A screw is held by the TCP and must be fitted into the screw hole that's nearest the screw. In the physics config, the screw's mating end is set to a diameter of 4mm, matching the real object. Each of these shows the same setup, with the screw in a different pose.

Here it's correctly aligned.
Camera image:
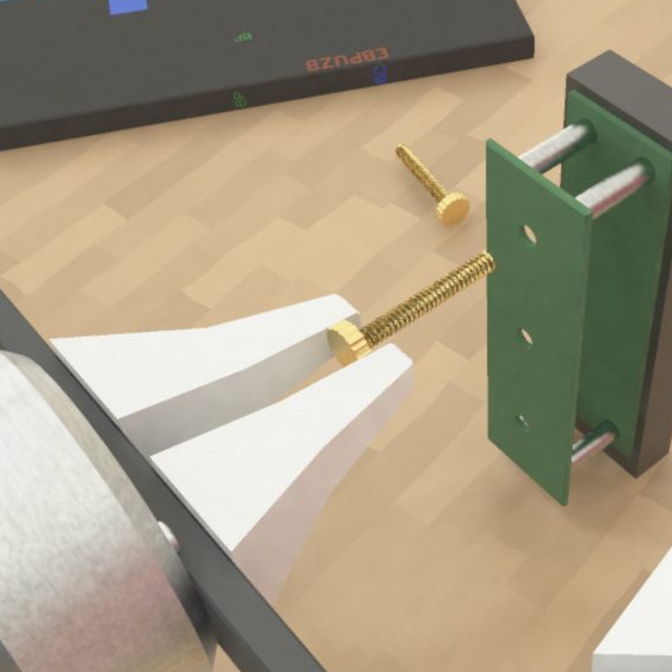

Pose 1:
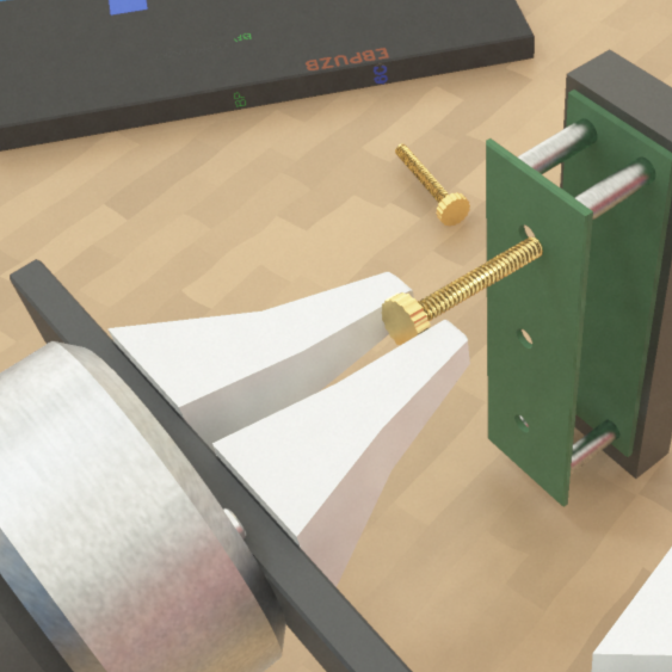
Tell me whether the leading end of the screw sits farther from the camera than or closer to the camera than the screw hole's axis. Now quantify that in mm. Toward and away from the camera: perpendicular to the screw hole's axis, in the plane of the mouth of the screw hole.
2 mm closer
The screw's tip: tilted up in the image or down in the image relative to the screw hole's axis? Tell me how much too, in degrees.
2 degrees down
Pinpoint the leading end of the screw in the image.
(535, 246)
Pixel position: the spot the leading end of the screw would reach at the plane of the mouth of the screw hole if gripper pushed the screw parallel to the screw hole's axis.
(538, 244)

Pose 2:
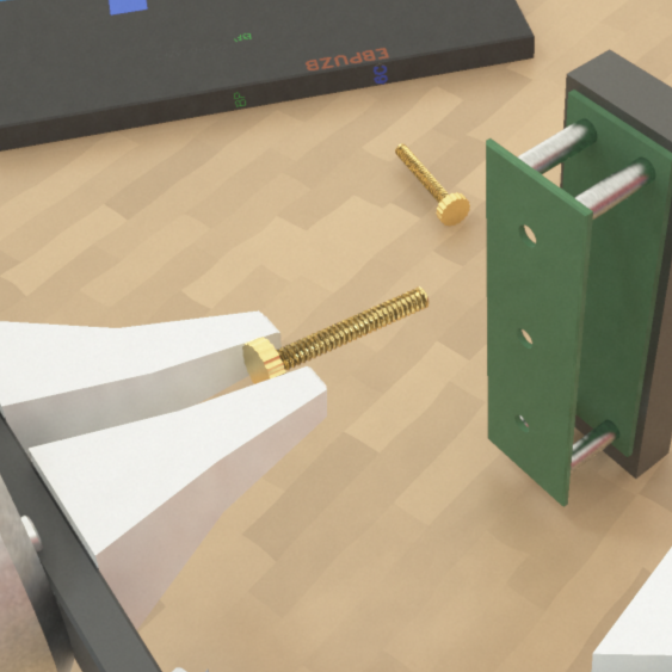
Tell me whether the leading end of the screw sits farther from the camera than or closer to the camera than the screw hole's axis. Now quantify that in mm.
1 mm closer
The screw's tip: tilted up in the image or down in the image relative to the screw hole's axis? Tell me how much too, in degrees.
7 degrees down
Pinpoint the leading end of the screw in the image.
(423, 297)
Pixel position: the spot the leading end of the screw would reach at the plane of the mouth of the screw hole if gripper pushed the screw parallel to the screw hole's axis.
(527, 231)

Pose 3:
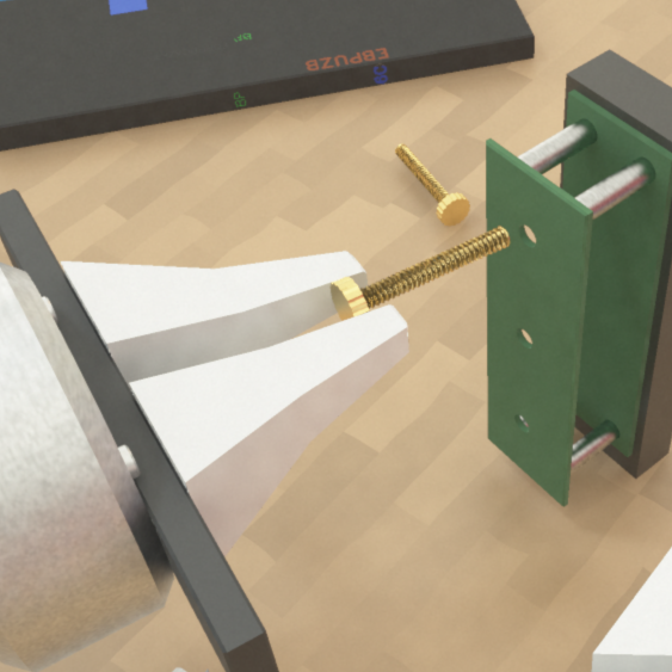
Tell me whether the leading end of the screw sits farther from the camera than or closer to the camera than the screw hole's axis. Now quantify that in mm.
3 mm closer
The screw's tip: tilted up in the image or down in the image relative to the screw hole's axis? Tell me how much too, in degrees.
7 degrees down
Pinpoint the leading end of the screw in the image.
(504, 235)
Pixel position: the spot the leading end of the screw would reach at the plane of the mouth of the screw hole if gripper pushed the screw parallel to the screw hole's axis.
(527, 221)
